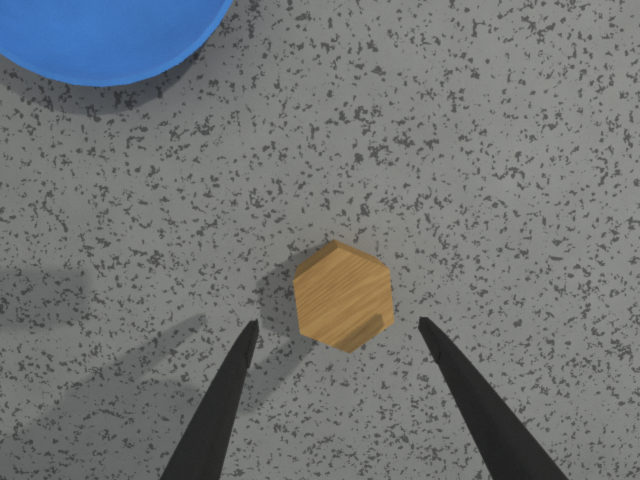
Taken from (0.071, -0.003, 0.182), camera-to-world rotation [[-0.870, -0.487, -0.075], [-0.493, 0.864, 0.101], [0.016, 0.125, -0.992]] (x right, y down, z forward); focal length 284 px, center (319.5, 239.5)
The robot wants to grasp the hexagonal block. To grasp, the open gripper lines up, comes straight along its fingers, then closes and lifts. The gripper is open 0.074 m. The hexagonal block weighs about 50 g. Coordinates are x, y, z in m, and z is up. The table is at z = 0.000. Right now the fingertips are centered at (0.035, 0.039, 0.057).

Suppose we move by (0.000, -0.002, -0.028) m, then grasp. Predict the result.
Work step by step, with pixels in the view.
Open fingertips: (271, 301) and (403, 298)
Their height above the table: 0.029 m
Way in: clear.
The fingers overlap it by 0.008 m from their tips.
Width at the pads: 0.051 m
Once gripped, the pads press on it about 5° from head-on.
Weight: about 50 g
Center of mass: (341, 291)
The pads can hold that.
Answer: It's held firmly, and lifts cleanly.

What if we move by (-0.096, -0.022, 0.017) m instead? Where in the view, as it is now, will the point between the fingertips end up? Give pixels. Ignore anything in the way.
(565, 403)

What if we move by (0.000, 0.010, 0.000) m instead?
(327, 342)
